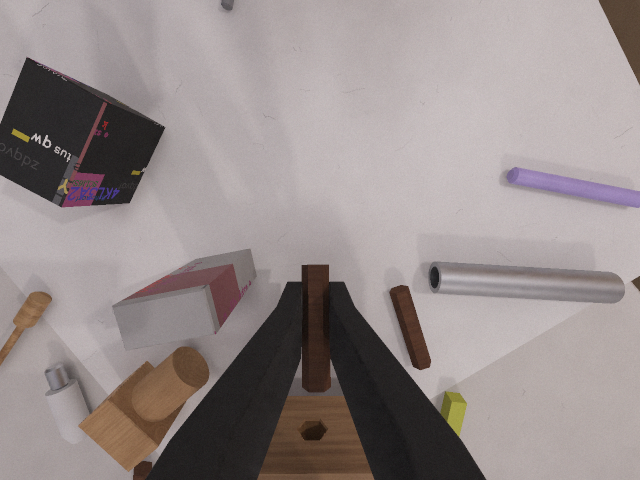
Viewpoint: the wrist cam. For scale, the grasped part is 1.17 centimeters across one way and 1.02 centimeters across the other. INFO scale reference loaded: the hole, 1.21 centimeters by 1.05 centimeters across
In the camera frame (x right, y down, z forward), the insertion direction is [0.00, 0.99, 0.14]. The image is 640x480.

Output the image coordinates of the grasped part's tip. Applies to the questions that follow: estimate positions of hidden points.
(316, 387)
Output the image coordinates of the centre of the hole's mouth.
(312, 428)
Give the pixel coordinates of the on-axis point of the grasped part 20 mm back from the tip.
(316, 336)
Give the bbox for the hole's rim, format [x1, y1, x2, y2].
[298, 419, 325, 439]
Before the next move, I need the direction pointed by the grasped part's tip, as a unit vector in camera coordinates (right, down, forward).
[0.01, 0.99, -0.11]
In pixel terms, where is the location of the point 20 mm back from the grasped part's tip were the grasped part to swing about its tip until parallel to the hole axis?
(316, 341)
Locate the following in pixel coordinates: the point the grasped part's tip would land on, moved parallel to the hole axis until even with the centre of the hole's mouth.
(316, 431)
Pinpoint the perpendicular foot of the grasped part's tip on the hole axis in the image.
(312, 385)
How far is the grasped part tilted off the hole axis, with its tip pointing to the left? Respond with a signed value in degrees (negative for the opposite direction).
0
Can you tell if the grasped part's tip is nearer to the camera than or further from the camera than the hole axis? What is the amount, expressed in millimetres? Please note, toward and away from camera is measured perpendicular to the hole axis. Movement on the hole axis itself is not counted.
Nearer, 1.2 mm
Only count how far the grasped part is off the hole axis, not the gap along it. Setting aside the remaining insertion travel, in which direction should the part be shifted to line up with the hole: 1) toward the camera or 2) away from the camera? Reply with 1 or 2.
2
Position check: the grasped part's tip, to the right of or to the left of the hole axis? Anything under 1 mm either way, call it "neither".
Right
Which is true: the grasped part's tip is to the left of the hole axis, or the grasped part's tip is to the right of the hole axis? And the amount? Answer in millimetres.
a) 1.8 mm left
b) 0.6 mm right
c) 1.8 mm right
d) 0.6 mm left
c
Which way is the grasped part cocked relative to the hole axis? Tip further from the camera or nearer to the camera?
Nearer
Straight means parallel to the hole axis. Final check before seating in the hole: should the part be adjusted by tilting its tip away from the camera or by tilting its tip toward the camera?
It should be adjusted by tilting its tip 14° away from the camera.
